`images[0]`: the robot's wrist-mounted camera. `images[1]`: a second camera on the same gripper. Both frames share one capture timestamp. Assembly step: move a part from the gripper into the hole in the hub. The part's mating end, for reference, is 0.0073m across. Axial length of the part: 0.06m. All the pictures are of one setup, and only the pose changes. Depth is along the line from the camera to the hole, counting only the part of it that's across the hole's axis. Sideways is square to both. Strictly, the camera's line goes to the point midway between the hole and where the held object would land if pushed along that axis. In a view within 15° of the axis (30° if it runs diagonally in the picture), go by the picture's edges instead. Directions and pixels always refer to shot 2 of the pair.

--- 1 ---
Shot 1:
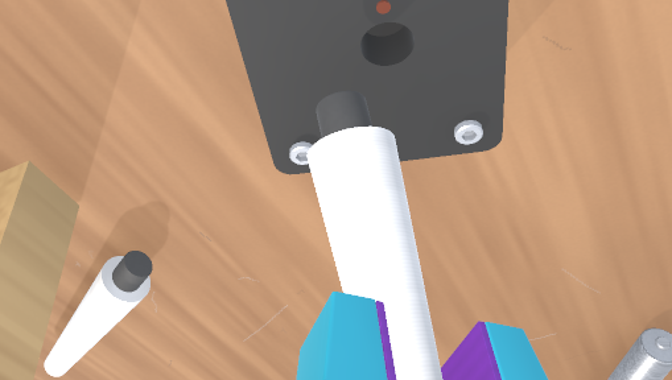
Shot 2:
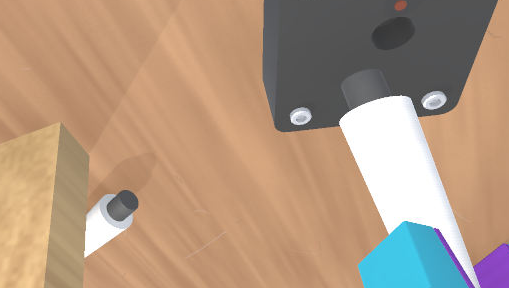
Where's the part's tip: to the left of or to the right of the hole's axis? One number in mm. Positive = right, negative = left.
-8.2

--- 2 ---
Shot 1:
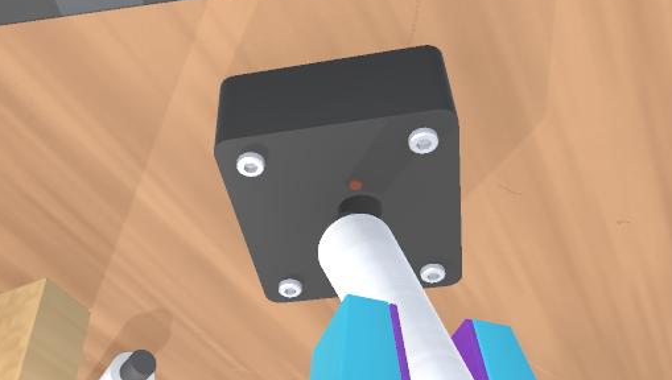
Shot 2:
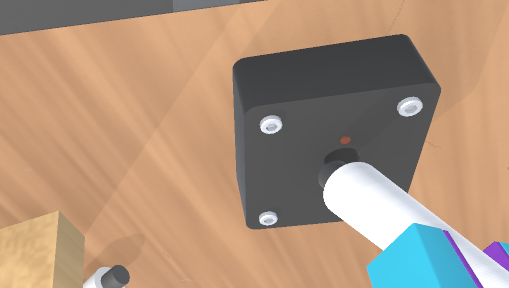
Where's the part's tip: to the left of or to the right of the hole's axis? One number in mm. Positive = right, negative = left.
-2.8

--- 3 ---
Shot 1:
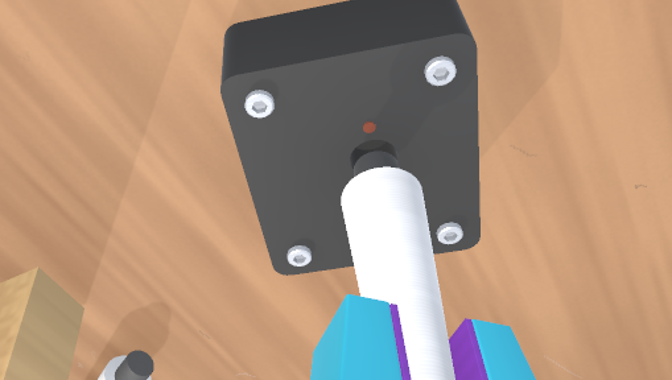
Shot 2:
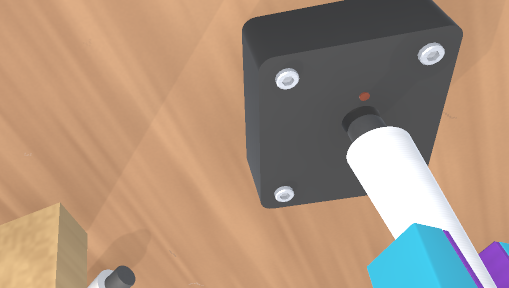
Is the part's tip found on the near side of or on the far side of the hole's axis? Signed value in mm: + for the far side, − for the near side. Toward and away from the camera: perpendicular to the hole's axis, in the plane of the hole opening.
0.0
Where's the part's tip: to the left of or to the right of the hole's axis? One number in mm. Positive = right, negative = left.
0.0
